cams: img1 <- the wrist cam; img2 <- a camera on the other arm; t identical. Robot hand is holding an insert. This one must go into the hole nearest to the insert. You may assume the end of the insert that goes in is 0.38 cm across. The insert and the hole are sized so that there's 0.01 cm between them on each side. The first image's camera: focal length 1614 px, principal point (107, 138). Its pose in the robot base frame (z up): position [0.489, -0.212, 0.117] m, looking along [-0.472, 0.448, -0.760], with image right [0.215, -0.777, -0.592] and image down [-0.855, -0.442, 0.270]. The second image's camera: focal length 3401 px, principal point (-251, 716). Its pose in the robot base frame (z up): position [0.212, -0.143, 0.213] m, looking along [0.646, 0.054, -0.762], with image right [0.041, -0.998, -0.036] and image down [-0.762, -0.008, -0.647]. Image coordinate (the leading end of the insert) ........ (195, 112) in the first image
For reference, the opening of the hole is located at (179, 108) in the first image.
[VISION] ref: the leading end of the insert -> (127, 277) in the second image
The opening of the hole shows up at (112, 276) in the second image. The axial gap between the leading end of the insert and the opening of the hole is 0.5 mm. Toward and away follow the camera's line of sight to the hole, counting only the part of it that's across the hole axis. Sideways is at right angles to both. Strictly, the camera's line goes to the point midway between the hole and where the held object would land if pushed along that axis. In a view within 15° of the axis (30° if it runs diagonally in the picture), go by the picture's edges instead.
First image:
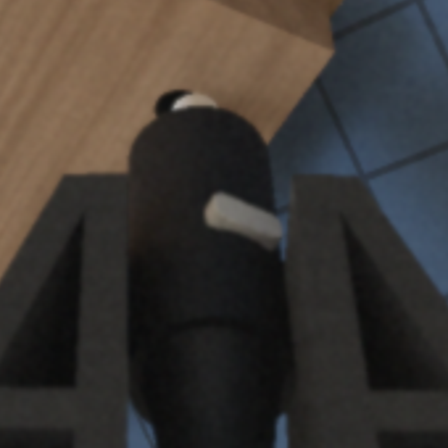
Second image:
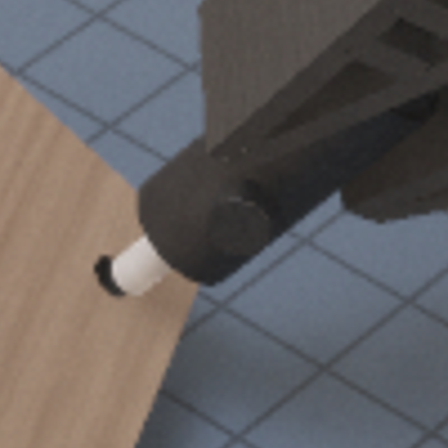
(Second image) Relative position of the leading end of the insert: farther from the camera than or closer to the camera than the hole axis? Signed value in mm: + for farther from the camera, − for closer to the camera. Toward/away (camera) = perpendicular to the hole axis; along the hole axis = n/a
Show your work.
The second image: tip at (127, 277), hole at (112, 276)
The first image: tip at (195, 112), hole at (179, 108)
Let g be the gap along the axis, d the offset away from the second image's camera, and s the offset downward in the second image
s ≈ 0.8 mm
In the second image it looks 1.1 mm out along the axis: 0.78 g + 0.63 d = 1.1
In the first image it looks 0.4 mm out along the axis: 0.63 g - 0.48 d + 0.61 s = 0.4
Solving: g = 0.6 mm, d = 1.0 mm
Final answer: 1.0
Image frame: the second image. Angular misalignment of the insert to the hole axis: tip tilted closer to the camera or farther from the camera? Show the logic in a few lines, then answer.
If it were straight, the insert would be seen about 51° from end-on
It's seen about 56° from end-on
Its back end leans 56 - 51 = 5° farther from the camera, so its tip points closer to the camera
Final answer: closer
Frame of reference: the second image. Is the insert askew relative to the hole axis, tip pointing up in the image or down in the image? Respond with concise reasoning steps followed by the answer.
Tip at (127, 277)
10 mm back along its center line: (205, 214)
If it were straight, that would be at (206, 225)
The difference has a component of 10.1 px up in the image
At about 11.93 px/mm, that's 10.1 / 11.93 = 0.8 mm
Its back end leans asin(0.8 / 10) = 5° that way, so its tip points down in the image
Final answer: down
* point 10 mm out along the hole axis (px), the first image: (181, 192)
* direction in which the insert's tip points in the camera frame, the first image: [0.01, -0.55, 0.83]
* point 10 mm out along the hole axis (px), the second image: (190, 224)
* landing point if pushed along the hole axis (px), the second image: (123, 280)
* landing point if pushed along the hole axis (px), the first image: (195, 108)
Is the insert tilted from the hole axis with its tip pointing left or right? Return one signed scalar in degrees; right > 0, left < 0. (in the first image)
-1
